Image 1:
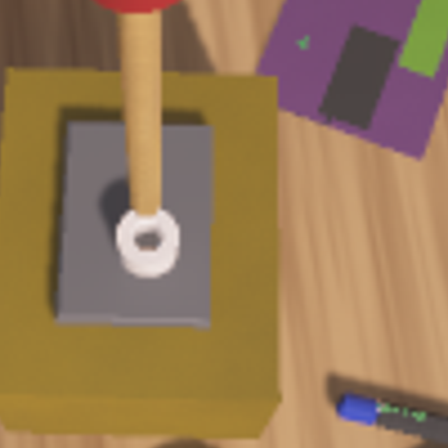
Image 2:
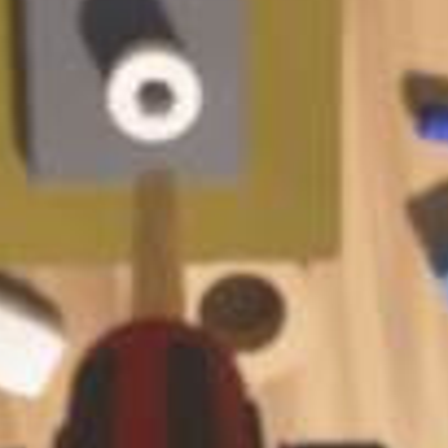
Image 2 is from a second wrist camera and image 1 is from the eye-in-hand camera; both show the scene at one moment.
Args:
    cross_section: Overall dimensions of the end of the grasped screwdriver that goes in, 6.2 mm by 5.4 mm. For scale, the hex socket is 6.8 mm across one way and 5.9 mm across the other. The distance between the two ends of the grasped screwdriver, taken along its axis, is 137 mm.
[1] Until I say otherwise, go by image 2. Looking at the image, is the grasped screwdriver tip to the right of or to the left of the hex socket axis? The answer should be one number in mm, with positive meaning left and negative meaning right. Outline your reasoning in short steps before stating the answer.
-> Tip at (157, 185), hex socket at (154, 97)
Gap along the axis ≈ 30.5 mm
Pushed straight in, it lands at (152, 122)
Its miss has a component of 3.2 px left
Scale that way ≈ 6.62 px/mm
Offset = 3.2 / 6.62 = 0.5 mm
Final answer: +0.5
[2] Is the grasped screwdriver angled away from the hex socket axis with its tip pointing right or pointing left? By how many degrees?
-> 1° right
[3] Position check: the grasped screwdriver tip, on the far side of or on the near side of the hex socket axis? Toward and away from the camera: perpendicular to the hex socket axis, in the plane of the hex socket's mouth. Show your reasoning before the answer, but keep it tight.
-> Image 2: tip at (157, 185), hex socket at (154, 97)
Image 1: tip at (146, 205), hex socket at (147, 235)
Let g be the gap along the axis, d the offset away from image 2's camera, and s the offset to the right in image 2
s ≈ -0.5 mm
In image 2 it looks 12.1 mm out along the axis: 0.27 g + 0.96 d = 12.1
In image 1 it looks 5.8 mm out along the axis: 0.32 g - 0.95 d + 0.03 s = 5.8
Solving: g = 30.3 mm, d = 4.1 mm
Final answer: Far side
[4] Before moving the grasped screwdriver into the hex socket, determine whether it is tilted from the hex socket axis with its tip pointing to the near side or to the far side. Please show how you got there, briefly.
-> Tip at (157, 185)
50 mm back along its center line: (157, 303)
If it were straight, that would be at (167, 332)
The difference has a component of 29.3 px to the near side
At about 8.59 px/mm, that's 29.3 / 8.59 = 3.4 mm
Its rear end leans asin(3.4 / 50) = 4° that way, so its tip points to the far side
Final answer: Far side
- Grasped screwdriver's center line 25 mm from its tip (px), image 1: (143, 146)
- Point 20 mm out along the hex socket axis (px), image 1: (148, 203)
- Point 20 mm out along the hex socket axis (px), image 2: (156, 134)
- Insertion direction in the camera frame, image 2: [0.03, -0.27, 0.96]
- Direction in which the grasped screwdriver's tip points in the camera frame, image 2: [0.05, -0.21, 0.98]
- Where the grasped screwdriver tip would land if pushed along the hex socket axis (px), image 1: (146, 253)
